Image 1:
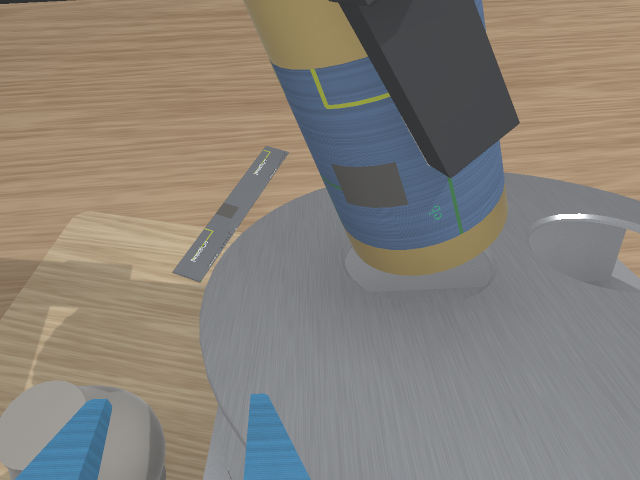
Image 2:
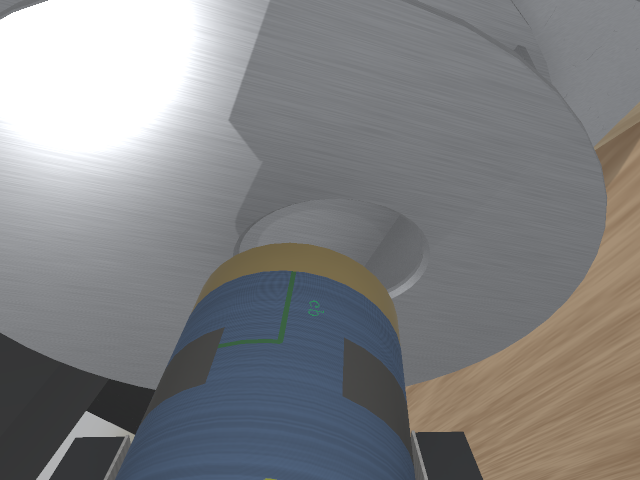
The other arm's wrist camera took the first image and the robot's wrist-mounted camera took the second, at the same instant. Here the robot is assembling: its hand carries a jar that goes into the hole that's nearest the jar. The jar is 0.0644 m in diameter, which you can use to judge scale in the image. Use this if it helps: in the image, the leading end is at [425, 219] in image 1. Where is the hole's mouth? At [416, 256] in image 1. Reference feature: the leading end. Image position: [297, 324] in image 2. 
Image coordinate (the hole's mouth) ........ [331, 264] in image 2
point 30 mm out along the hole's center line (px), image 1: [421, 198]
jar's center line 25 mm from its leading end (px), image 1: [411, 171]
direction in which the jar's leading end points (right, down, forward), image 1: [0.33, 0.70, 0.63]
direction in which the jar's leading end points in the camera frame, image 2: [0.07, -0.52, 0.85]
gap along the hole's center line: 26 mm
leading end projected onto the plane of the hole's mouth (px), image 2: [298, 257]
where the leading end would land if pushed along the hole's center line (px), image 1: [421, 272]

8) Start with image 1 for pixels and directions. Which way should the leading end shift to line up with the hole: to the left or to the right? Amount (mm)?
2 mm left

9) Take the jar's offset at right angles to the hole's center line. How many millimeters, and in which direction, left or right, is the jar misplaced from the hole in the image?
2 mm, right

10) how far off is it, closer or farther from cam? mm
closer, 13 mm

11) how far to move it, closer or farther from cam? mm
farther, 13 mm

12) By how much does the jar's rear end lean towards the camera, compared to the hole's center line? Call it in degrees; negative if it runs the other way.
+16

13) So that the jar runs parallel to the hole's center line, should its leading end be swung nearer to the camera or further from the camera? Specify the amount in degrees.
16° nearer
